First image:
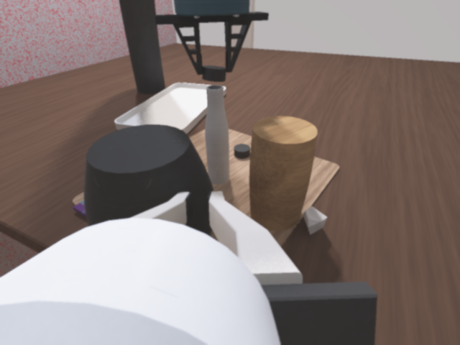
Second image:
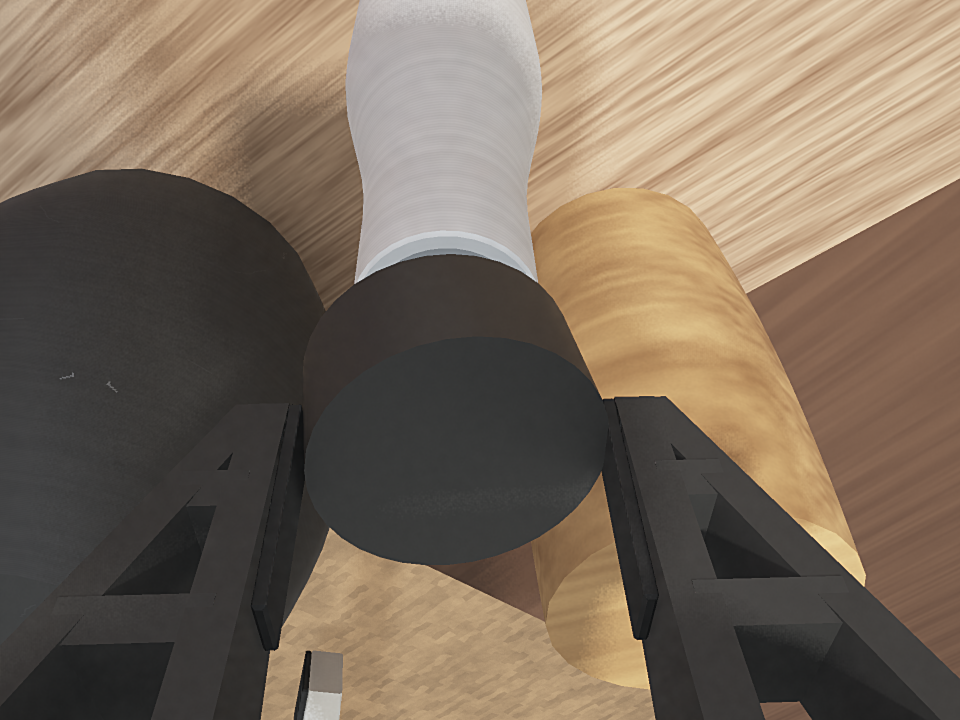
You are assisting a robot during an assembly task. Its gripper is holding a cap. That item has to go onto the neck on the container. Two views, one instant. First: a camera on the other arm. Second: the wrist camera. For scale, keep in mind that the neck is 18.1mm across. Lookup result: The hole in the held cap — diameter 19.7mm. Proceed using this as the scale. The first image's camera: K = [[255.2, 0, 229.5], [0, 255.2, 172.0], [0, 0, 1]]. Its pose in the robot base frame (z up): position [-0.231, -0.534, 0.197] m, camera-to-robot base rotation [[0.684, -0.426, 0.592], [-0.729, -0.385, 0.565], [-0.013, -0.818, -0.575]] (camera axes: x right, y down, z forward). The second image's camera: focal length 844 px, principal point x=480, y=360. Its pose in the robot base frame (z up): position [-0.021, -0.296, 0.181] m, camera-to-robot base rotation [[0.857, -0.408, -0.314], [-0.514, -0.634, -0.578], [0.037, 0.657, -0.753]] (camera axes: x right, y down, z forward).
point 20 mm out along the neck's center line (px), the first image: x=213, y=67
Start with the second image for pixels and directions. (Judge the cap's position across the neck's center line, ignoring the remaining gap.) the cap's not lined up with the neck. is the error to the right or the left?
to the left
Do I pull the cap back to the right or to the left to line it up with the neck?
right
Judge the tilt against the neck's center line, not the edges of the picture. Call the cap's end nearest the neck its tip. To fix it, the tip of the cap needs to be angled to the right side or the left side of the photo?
It needs to be angled to the right side.
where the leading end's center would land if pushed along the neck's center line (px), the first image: x=214, y=87
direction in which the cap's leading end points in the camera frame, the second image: [-0.18, -0.59, 0.79]
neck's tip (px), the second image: x=446, y=313
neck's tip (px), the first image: x=214, y=87
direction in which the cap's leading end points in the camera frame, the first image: [-0.10, 0.87, 0.48]
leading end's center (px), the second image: x=439, y=370
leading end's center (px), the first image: x=213, y=79
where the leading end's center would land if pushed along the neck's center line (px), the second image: x=439, y=315
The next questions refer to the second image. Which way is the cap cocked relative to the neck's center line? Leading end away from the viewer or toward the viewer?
away
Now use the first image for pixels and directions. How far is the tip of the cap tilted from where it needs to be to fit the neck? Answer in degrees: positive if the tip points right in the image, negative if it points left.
-7°
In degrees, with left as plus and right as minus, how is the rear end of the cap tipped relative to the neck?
-7°
